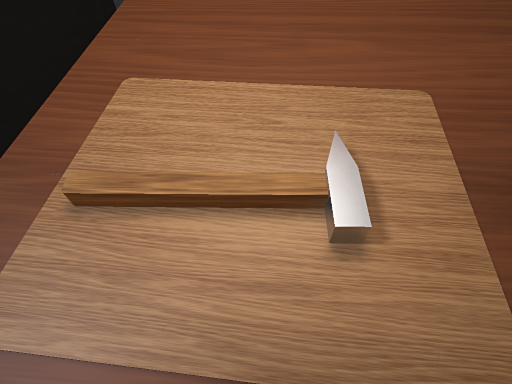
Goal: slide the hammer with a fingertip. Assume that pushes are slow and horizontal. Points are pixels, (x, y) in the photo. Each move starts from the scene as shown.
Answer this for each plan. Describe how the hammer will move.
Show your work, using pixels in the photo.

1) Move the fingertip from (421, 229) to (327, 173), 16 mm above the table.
Center of mass: (322, 191)
Looking along the push, its line passes 12 mm right of the center of mass.
Pushing on the right turns it counterclockwise.
Answer: It slides, and turns counterclockwise by about 10° (seen from above).

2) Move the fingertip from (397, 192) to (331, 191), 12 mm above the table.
Center of mass: (322, 191)
Looking along the push, its line passes 1 mm left of the center of mass.
That leaves almost no lever to turn it.
Answer: It slides along with almost no turn.
